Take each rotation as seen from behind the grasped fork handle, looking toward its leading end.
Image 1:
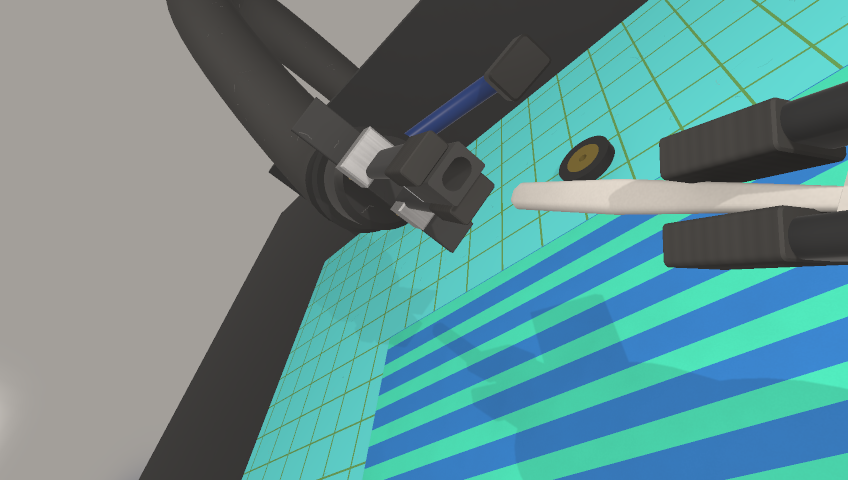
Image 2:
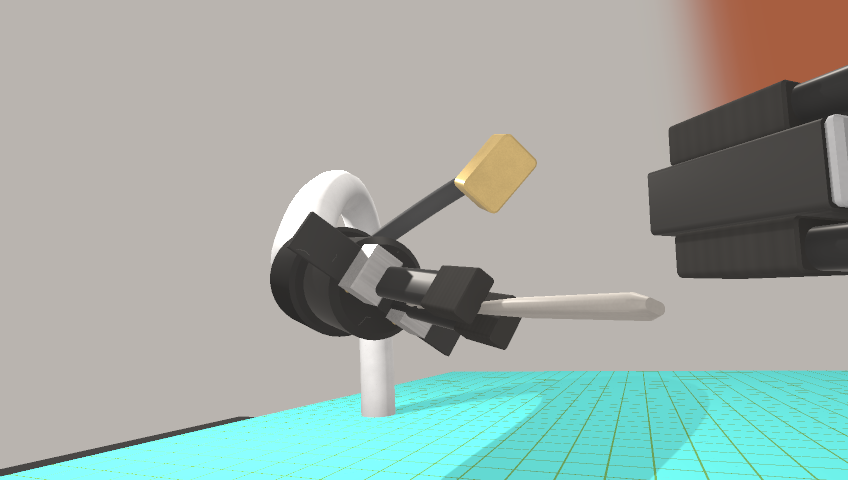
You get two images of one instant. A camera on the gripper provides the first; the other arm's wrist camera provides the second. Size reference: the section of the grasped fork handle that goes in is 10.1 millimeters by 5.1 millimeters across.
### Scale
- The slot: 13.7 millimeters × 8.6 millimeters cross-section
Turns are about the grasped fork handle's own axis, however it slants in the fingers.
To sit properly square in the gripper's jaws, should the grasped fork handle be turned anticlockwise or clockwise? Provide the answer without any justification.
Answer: anticlockwise
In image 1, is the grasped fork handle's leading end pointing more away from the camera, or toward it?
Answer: away
